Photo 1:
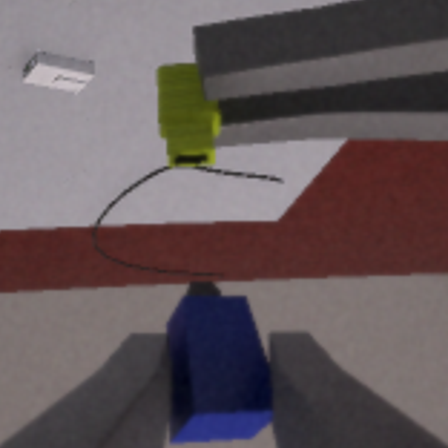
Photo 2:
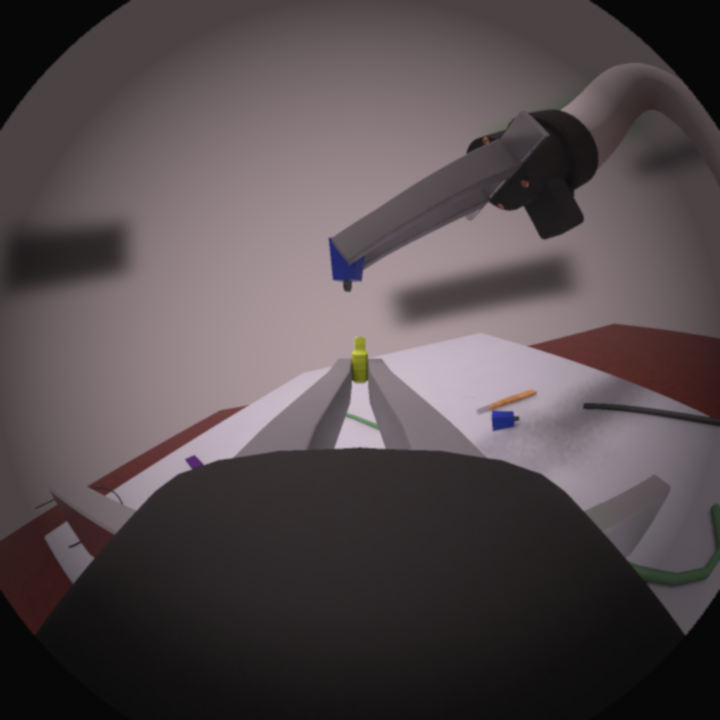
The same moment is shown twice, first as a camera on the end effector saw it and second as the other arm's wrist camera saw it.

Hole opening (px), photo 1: (191, 159)
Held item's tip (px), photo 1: (200, 283)
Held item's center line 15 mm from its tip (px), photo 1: (212, 356)
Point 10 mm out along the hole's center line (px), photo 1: (194, 201)
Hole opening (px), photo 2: (360, 337)
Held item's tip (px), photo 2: (347, 291)
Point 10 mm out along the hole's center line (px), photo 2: (360, 318)
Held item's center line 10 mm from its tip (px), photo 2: (347, 273)
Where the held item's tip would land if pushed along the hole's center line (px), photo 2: (347, 337)
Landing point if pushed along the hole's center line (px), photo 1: (193, 178)
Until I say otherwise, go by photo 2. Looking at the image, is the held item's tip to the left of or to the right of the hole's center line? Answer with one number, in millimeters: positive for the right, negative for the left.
-6.6
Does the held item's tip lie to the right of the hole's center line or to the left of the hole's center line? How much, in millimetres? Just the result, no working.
6.6 mm left
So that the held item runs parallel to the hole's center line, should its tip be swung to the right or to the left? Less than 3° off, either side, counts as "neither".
neither
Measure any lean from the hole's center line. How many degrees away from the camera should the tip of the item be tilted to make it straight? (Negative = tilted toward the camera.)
-5.0°
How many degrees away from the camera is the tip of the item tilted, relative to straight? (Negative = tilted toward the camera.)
5.0°
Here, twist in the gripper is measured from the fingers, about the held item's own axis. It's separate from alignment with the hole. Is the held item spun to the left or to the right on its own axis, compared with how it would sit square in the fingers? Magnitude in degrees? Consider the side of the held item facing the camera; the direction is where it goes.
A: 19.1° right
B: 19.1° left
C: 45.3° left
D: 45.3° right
B
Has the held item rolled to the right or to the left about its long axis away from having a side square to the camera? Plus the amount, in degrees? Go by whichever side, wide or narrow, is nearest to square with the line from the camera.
Unclear from this view: probably between 56.0° left and 18.0° left. A closer look or another angle would help.
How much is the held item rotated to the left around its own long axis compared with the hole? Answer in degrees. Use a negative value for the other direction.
19.2
